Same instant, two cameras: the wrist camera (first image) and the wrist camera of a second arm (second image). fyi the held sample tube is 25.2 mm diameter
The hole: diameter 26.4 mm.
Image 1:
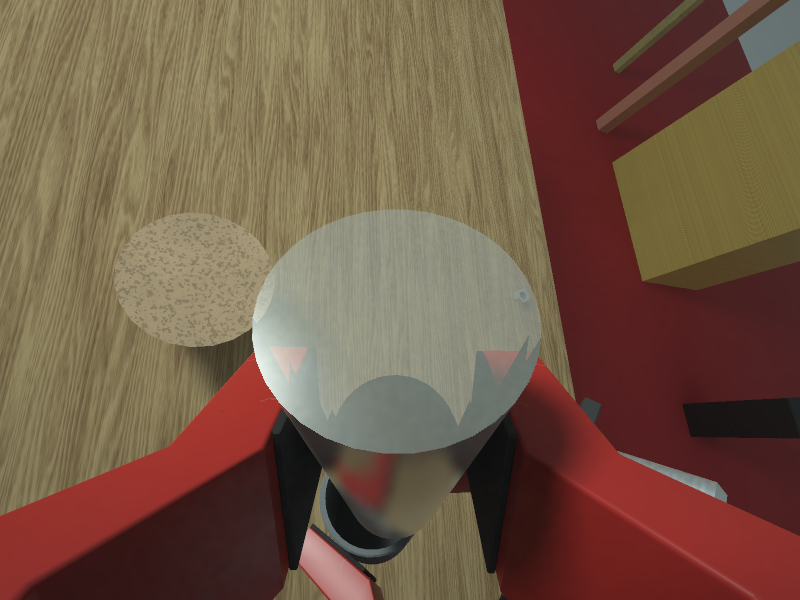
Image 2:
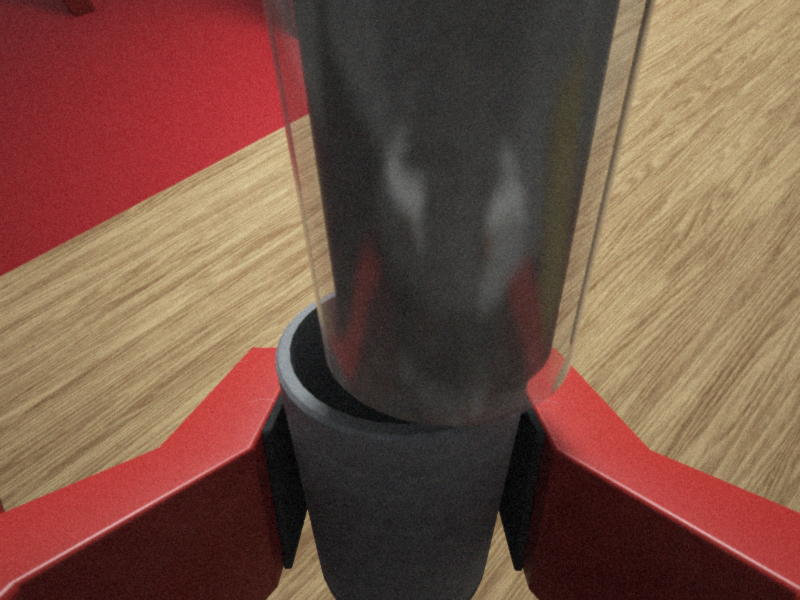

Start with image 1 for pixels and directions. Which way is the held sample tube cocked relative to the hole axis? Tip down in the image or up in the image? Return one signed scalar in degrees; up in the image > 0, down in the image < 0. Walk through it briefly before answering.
Tip at (393, 485)
50 mm back along its center line: (394, 431)
If it were straight, that would be at (405, 425)
The difference has a component of 6.6 px down in the image
At about 5.89 px/mm, that's 6.6 / 5.89 = 1.1 mm
Its rear end leans asin(1.1 / 50) = 1° that way, so its tip points up in the image
Answer: 1
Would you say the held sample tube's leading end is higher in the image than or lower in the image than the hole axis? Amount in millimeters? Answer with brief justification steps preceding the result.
Tip at (393, 485), hole at (373, 493)
Gap along the axis ≈ 2.2 mm
Pushed straight in, it lands at (393, 487)
Its miss has a component of 6.0 px up in the image
Scale that way ≈ 3.95 px/mm
Offset = 6.0 / 3.95 = 1.5 mm
Answer: 1.5 mm higher
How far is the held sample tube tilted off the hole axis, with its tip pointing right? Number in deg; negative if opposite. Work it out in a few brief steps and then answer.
Tip at (393, 485)
50 mm back along its center line: (394, 431)
If it were straight, that would be at (405, 425)
The difference has a component of 10.9 px left
At about 5.87 px/mm, that's 10.9 / 5.87 = 1.9 mm
Its rear end leans asin(1.9 / 50) = 2° that way, so its tip points right
Answer: 2
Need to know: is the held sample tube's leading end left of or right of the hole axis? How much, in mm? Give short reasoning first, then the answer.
Tip at (393, 485), hole at (373, 493)
Gap along the axis ≈ 2.2 mm
Pushed straight in, it lands at (393, 487)
Its miss has a component of 20.0 px right
Scale that way ≈ 3.6 px/mm
Offset = 20.0 / 3.6 = 5.6 mm
Answer: 5.6 mm right
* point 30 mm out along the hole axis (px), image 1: (373, 466)
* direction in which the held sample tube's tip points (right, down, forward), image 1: [-0.01, 0.58, 0.82]
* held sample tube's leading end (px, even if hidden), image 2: (443, 340)
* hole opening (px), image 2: (403, 335)
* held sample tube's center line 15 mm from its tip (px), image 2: (446, 202)
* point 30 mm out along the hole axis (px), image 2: (403, 29)
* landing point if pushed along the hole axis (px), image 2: (442, 356)
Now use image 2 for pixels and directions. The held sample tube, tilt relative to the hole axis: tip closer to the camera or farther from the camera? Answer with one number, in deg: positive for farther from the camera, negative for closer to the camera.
-1
